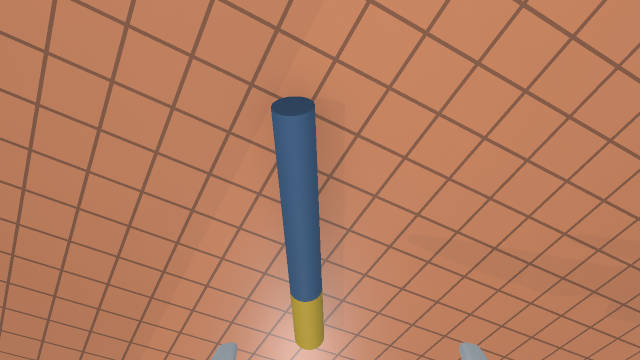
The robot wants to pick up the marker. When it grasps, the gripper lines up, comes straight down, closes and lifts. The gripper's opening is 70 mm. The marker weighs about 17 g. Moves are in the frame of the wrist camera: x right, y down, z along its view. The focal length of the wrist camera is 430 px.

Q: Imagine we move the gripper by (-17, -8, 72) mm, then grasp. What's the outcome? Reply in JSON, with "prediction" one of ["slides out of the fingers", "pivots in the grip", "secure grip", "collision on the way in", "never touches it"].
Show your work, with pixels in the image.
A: Open fingertips: (230, 271) and (375, 272)
Their height above the table: 8 mm
Way in: clear.
The fingers overlap it by 8 mm from their tips.
Width at the pads: 15 mm
Once gripped, the pads press on it head-on.
Weight: about 17 g
Center of mass: (302, 245), 18 mm horizontally from the middle of where it's gripped
The pads can hold that.
Answer: {"prediction": "secure grip"}

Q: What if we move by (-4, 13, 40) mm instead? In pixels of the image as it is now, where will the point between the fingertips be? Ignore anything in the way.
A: (332, 341)

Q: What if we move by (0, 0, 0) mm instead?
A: (347, 347)

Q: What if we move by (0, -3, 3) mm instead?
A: (348, 332)

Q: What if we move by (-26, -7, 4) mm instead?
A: (267, 320)
